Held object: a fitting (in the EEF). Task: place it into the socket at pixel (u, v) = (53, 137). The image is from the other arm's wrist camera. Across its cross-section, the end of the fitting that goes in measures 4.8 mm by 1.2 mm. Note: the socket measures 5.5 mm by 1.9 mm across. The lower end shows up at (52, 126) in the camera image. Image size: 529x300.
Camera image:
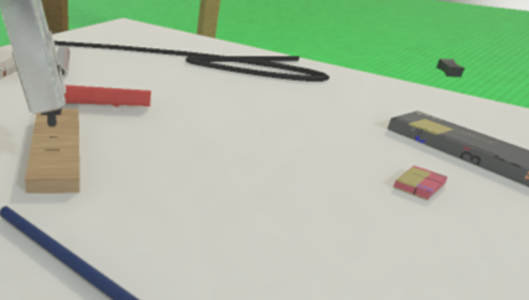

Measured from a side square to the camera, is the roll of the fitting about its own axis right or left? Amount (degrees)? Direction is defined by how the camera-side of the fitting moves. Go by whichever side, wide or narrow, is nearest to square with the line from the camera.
Hard to tell from this view: probably between 50° left and 10° right. I'd look again from closer, or from another side.
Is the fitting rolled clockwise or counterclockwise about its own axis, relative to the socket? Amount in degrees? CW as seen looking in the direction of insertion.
Unclear from this view: somewhere between 42° clockwise and 18° counterclockwise. A closer look or another angle would help.
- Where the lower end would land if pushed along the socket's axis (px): (54, 175)
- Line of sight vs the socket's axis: 63°
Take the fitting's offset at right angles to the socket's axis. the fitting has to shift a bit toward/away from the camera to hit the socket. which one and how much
away, 45.4 mm
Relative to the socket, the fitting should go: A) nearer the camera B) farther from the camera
B
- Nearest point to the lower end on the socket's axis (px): (51, 93)
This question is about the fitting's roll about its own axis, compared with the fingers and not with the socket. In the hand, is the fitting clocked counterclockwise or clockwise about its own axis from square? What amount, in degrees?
Unclear from this view: somewhere between 29° clockwise and 31° counterclockwise. I'd look again from closer, or from another side.
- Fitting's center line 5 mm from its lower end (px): (51, 117)
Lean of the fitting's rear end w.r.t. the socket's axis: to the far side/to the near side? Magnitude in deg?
Unclear from this view: somewhere between 7° to the near side and 35° to the far side. A closer look or another angle would help.
